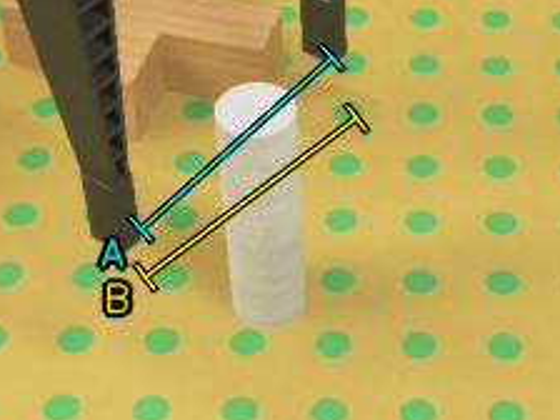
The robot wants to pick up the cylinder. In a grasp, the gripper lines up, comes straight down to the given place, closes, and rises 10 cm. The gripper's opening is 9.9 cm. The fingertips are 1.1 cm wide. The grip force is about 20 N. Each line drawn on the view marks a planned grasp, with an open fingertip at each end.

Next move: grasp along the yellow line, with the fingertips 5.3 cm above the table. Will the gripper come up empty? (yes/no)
no
